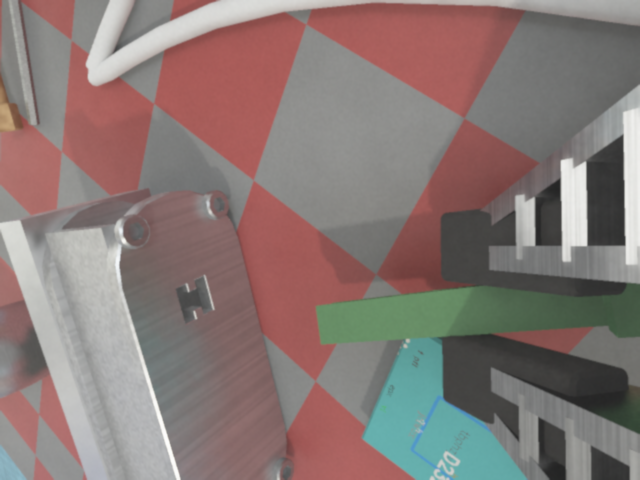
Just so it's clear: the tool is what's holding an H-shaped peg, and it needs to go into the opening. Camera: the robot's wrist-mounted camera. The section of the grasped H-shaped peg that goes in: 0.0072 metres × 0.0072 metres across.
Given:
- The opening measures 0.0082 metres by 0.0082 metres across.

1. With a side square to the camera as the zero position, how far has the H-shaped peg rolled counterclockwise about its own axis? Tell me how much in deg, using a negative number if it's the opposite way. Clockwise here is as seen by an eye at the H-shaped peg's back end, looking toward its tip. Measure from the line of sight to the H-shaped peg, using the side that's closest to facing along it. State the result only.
4

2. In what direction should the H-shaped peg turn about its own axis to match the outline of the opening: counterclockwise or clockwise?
Counterclockwise

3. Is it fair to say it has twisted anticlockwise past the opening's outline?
No

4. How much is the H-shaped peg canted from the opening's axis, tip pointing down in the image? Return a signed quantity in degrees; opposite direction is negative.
8

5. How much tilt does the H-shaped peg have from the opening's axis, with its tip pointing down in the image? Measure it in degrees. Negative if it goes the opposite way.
8

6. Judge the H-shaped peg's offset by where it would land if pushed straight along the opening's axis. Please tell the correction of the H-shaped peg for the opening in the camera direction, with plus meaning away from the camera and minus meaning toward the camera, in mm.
-6.5 mm

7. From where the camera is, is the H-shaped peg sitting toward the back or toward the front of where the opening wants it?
back

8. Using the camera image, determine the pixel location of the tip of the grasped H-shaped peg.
(329, 322)

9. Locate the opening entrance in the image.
(195, 299)

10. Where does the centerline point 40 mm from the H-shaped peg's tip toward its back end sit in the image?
(550, 301)

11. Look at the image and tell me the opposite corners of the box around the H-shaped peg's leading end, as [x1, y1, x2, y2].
[316, 302, 341, 343]

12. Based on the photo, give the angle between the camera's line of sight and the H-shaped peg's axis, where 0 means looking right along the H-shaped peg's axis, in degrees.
55 degrees

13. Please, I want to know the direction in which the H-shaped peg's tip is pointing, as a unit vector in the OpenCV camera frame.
[-0.80, 0.17, 0.57]

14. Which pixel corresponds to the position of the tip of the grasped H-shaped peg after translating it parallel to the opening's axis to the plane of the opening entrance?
(216, 314)
